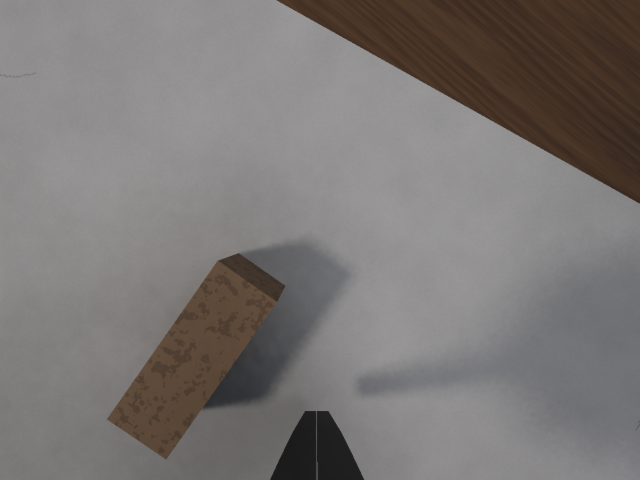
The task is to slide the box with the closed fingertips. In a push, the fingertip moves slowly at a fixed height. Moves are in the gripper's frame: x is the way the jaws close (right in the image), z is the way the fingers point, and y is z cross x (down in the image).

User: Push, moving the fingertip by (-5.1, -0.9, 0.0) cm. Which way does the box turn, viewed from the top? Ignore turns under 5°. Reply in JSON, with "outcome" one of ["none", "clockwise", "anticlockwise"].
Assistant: {"outcome": "clockwise"}

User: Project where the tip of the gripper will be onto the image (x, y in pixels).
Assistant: (180, 397)

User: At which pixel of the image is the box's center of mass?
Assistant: (206, 344)

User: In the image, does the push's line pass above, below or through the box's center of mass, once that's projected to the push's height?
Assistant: Below it

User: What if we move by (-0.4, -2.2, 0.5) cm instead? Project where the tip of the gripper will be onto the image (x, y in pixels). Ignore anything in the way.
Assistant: (304, 357)

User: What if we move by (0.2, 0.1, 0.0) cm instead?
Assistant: (323, 423)

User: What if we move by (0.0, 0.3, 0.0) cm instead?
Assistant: (316, 428)

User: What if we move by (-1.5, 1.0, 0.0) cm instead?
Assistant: (277, 447)

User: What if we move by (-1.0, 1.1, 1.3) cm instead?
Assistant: (292, 432)
